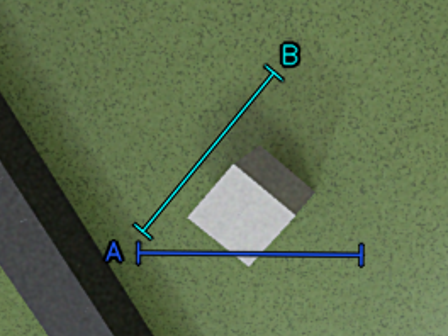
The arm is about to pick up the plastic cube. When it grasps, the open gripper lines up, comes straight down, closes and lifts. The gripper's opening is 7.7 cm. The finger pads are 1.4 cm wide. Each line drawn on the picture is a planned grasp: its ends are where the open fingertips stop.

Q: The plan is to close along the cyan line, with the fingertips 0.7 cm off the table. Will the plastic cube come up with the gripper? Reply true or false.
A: false
